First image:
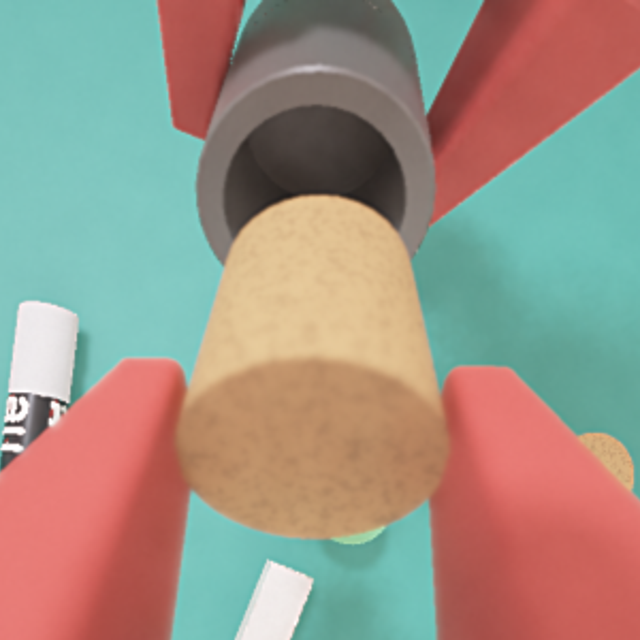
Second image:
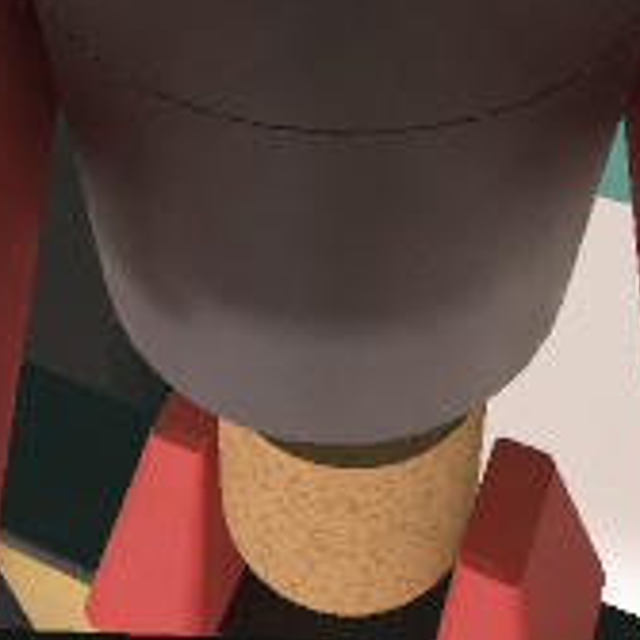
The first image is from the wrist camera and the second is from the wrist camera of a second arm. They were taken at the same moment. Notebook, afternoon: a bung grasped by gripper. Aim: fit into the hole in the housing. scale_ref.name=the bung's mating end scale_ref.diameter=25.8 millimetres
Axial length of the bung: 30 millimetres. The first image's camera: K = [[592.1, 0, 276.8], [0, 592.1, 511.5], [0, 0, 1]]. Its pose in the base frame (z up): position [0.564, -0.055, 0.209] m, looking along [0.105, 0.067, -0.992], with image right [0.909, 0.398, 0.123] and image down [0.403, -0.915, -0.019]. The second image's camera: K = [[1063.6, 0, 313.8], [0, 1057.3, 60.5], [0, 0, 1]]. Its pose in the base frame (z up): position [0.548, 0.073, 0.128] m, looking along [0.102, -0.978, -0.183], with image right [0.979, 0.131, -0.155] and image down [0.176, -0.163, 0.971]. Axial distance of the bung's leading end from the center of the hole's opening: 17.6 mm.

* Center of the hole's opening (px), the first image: [313, 208]
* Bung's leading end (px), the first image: [316, 290]
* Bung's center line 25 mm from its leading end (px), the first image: [311, 430]
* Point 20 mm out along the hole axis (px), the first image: [307, 290]
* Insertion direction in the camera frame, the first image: [0.08, -0.81, 0.58]
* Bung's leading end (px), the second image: [352, 335]
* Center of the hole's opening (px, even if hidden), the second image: [336, 225]
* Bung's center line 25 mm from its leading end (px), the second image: [349, 460]
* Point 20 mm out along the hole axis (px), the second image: [332, 358]
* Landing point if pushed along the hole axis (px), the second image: [358, 215]
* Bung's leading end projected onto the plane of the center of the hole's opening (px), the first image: [321, 219]
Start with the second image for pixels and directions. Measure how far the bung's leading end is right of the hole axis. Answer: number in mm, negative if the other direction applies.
1.7
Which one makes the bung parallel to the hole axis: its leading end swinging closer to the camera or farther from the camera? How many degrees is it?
Closer, 0.3°
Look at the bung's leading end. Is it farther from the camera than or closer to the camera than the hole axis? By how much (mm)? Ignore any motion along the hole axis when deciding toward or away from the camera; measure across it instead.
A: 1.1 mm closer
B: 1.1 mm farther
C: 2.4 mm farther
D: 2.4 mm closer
B
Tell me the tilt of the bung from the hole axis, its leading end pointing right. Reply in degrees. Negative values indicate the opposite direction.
-0.8
